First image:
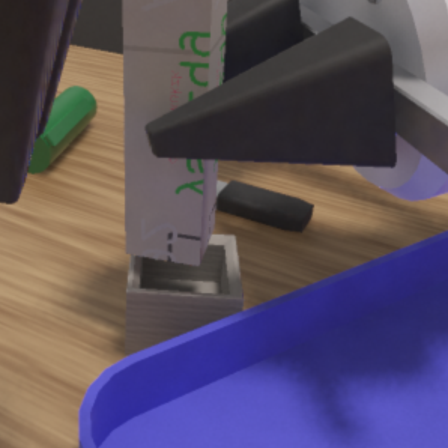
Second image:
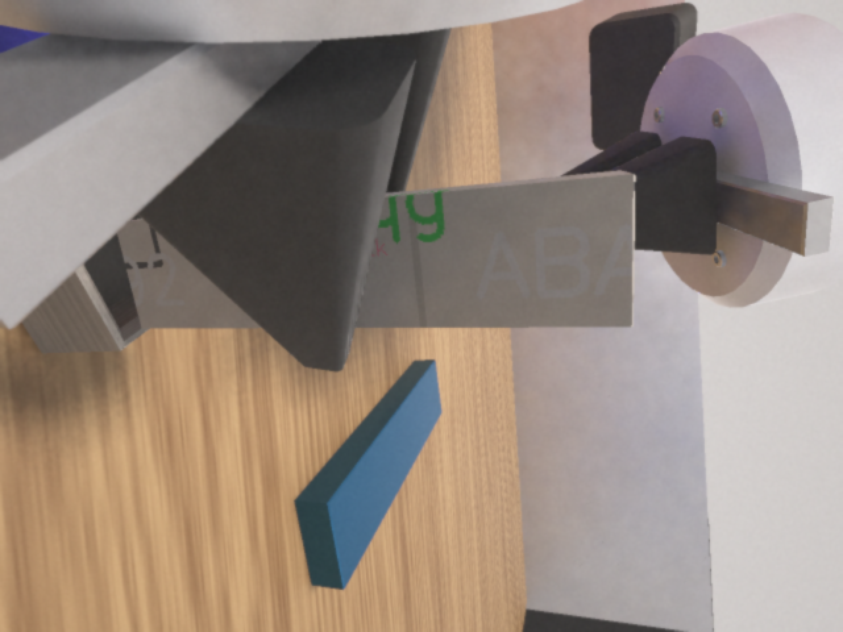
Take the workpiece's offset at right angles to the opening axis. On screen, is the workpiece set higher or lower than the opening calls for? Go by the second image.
lower

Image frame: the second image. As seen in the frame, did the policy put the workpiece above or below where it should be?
Below

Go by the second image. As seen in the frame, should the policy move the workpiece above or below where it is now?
Above

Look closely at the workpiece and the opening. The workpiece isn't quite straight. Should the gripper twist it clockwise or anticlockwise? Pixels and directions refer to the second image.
anticlockwise

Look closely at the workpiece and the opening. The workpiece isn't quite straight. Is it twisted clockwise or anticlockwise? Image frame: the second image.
clockwise

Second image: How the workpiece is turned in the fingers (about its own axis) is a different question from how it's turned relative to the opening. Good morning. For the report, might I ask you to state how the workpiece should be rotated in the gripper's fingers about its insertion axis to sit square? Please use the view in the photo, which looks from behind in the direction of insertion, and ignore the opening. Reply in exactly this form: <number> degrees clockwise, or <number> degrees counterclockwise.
27 degrees counterclockwise

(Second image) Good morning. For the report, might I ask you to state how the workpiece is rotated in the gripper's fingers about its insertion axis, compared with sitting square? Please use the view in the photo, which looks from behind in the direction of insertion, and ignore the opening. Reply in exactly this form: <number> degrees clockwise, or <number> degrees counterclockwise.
27 degrees clockwise

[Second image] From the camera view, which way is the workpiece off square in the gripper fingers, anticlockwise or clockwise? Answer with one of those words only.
clockwise

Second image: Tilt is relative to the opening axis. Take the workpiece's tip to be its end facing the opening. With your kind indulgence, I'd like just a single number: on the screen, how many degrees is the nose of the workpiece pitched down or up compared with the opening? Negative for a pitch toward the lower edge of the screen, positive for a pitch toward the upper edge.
+2°

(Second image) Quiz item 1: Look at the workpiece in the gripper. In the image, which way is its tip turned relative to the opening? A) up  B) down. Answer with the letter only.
A
